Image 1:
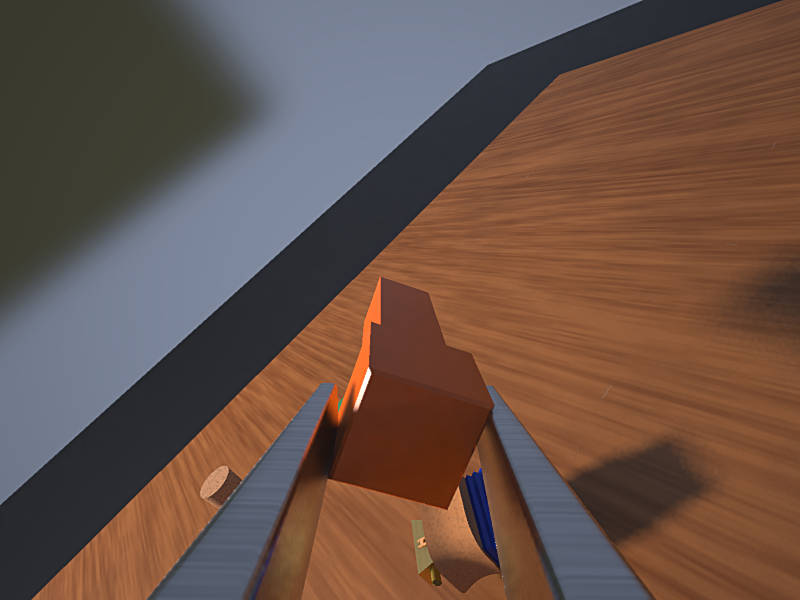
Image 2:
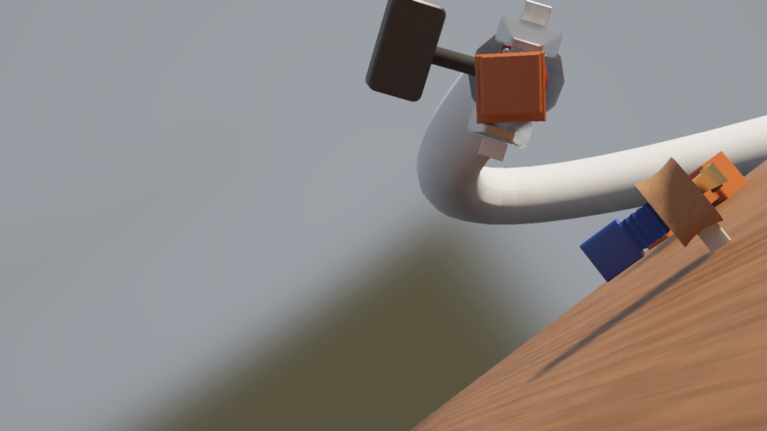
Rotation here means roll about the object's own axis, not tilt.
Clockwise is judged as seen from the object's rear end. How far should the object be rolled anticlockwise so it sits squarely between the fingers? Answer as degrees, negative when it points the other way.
19
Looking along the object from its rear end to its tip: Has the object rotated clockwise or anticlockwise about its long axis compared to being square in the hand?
clockwise
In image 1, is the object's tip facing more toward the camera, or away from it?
away
